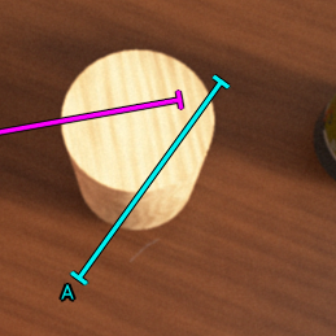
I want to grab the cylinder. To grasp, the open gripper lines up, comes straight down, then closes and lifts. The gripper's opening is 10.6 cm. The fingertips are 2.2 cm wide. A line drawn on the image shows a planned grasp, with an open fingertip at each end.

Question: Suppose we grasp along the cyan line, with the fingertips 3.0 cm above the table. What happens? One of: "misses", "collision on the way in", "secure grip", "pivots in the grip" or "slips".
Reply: secure grip
